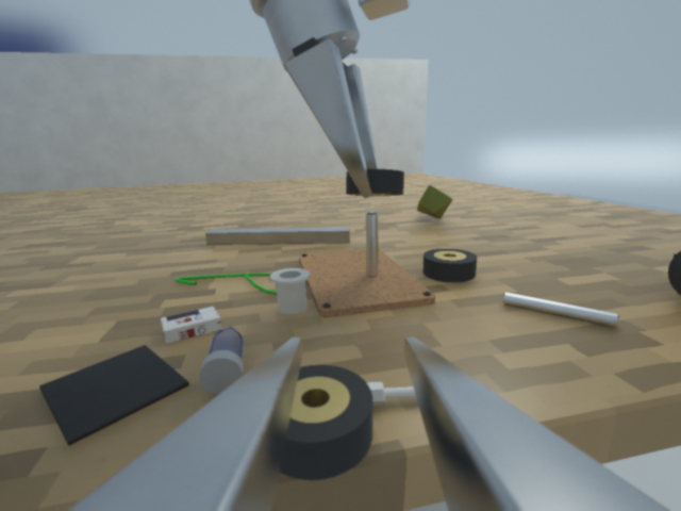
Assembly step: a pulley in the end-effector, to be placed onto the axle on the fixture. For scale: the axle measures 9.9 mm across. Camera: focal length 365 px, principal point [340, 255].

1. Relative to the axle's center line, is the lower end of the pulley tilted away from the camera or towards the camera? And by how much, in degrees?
Towards, 11°

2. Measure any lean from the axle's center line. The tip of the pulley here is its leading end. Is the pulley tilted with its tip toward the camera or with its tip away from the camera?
It's tilted 11° with its tip toward the camera.

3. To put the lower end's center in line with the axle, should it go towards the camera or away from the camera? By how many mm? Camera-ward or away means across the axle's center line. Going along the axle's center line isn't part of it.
Hard to tell from this view: probably between 7.0 mm towards and 12.0 mm away. I'd look again from closer, or from another side.

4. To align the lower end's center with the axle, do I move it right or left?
Left

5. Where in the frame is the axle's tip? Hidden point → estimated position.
[372, 211]

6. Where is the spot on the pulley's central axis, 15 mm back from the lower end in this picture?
[375, 174]

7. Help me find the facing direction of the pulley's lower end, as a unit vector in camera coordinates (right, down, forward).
[-0.02, 0.99, 0.11]

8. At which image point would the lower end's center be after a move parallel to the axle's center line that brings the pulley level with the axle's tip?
[374, 212]
